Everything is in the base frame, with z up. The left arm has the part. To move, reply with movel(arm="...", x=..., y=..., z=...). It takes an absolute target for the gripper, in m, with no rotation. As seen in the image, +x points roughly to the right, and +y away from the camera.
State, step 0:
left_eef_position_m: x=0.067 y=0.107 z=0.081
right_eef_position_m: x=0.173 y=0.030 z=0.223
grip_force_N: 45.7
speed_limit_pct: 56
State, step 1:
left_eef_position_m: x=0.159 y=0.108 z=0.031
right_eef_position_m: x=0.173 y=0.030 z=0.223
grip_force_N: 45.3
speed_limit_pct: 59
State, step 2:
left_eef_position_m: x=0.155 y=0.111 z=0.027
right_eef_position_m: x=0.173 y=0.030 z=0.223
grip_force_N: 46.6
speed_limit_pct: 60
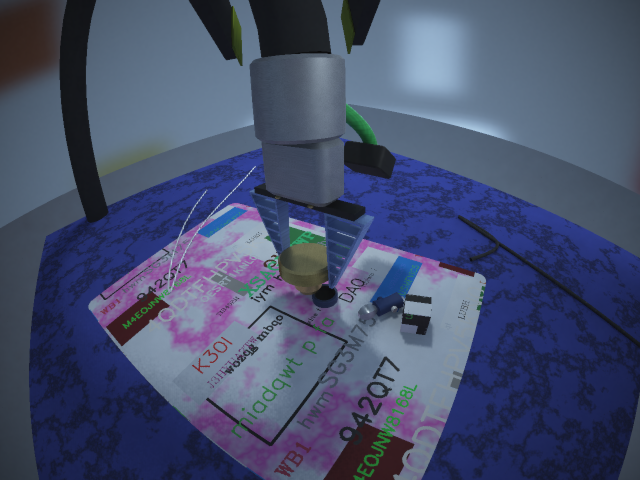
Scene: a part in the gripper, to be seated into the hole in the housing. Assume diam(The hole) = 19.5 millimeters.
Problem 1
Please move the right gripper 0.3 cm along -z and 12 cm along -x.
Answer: movel(arm="right", x=0.053, y=0.030, z=0.220)
